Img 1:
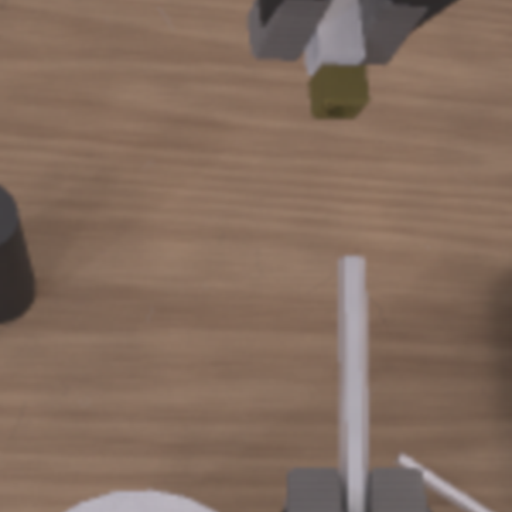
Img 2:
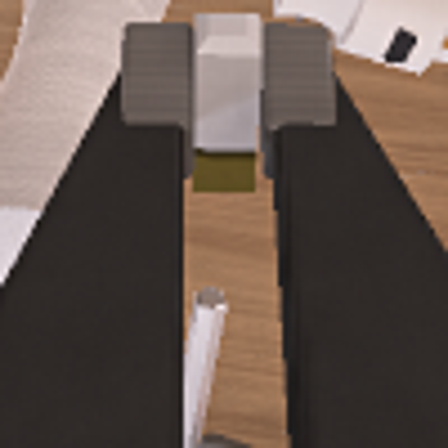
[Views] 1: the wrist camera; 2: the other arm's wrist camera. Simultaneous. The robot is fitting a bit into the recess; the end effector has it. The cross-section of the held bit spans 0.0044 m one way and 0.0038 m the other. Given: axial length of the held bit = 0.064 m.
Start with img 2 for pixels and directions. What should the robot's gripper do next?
Swing the bit's rear end 5 degrees to the right, pivoting on its tip. Twist it 18 degrees clockwise, as seen from its rear end. Shift the bit 1 mm to the right. Then slide it straight in.
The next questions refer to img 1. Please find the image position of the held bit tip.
x=351, y=258
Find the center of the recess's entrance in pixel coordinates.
x=340, y=111
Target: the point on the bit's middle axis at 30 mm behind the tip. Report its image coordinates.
x=354, y=449
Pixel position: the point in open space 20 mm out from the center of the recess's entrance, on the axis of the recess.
x=354, y=233
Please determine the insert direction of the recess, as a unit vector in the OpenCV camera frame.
[-0.11, -0.99, 0.11]
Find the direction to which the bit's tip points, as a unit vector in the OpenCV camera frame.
[-0.01, -0.99, 0.13]
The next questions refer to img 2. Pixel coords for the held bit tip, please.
x=211, y=297
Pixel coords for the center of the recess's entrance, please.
x=222, y=173
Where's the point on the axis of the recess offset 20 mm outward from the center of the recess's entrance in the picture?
x=218, y=280
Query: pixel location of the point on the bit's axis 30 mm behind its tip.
x=187, y=426
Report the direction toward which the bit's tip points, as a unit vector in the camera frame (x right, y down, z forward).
[0.10, -0.76, -0.64]
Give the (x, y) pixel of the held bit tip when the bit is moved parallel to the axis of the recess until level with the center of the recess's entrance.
x=215, y=171
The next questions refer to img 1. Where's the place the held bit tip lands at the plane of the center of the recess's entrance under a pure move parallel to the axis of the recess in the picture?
x=335, y=112
